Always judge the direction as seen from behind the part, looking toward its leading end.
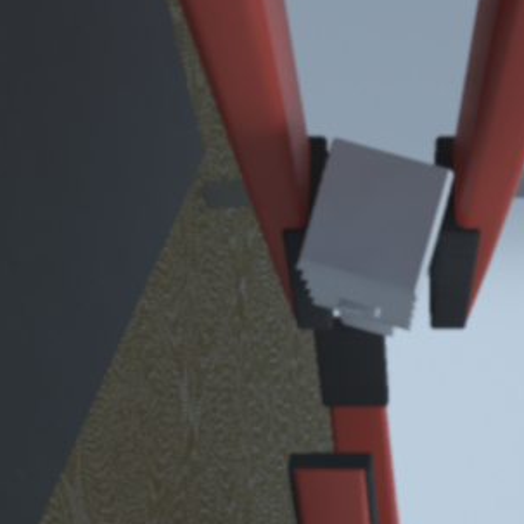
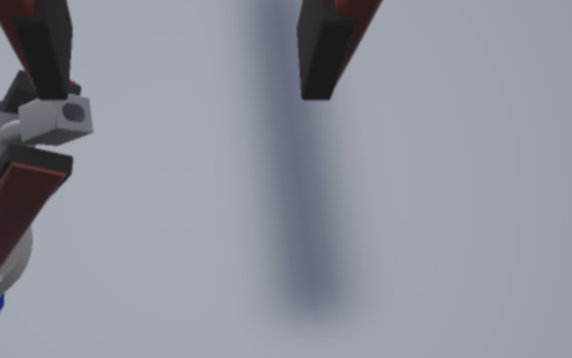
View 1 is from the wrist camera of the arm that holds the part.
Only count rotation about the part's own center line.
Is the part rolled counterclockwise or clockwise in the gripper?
Clockwise
